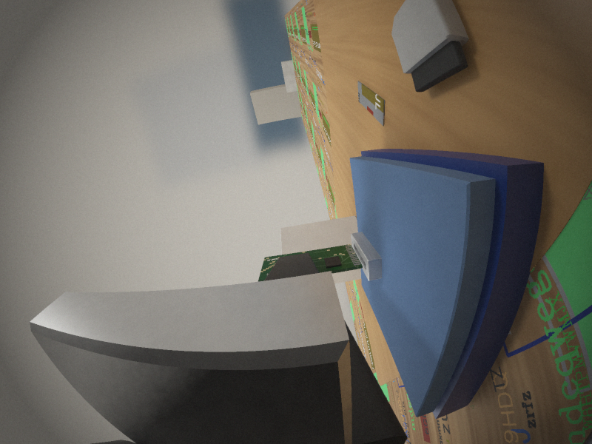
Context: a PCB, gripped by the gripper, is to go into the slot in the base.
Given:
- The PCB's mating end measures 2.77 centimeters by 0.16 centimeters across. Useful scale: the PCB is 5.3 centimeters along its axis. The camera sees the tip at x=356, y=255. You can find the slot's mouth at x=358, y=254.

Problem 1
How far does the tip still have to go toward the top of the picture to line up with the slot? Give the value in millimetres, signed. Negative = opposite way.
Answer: -0.2
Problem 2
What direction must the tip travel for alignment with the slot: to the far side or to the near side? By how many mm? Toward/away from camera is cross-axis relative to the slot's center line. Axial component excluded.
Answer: Unclear from this view: somewhere between 11.0 mm to the near side and 2.0 mm to the far side. A closer look or another angle would help.
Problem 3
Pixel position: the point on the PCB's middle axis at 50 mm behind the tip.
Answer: x=266, y=268
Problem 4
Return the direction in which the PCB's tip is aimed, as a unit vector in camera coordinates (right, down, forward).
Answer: [0.99, -0.15, -0.06]
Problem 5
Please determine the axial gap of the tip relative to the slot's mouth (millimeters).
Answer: 1.5 mm
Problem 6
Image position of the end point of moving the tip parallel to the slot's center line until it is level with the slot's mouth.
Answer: x=358, y=254
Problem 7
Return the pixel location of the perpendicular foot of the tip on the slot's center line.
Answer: x=356, y=255
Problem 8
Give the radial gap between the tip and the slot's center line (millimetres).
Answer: 0.2 mm
